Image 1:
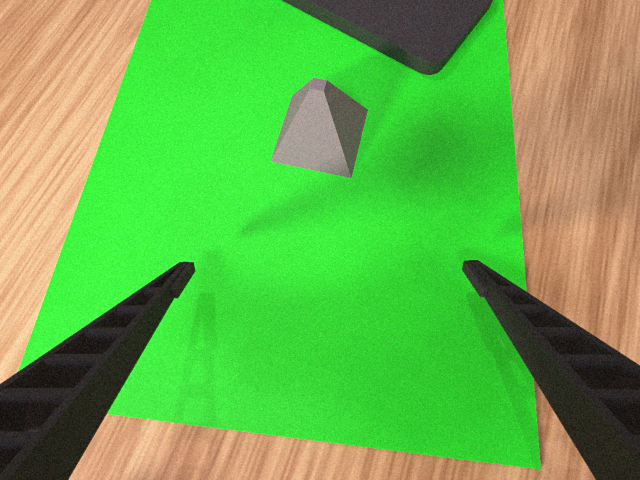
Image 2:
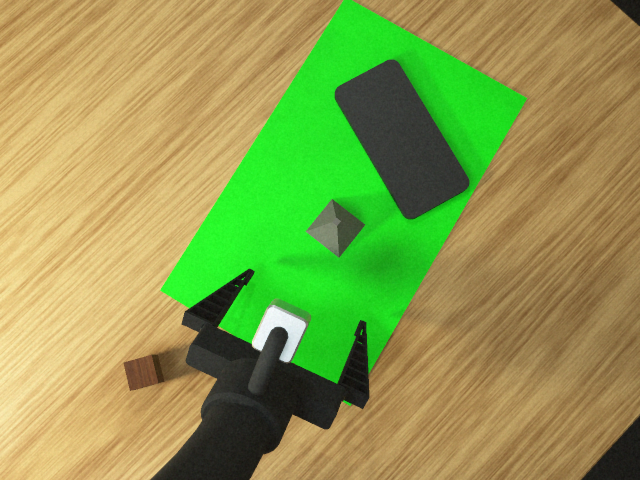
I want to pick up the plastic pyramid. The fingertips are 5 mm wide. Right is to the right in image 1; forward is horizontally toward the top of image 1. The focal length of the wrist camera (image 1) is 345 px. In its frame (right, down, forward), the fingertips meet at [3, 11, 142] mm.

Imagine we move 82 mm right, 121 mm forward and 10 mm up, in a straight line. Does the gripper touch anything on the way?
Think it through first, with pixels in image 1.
Path of the gripper's tip: [327, 265] to [493, 19]
Height above the table: 15 mm to 26 mm
After 79 mm, a finger hits the plastic pyramid at [302, 119].
Answer: Yes.
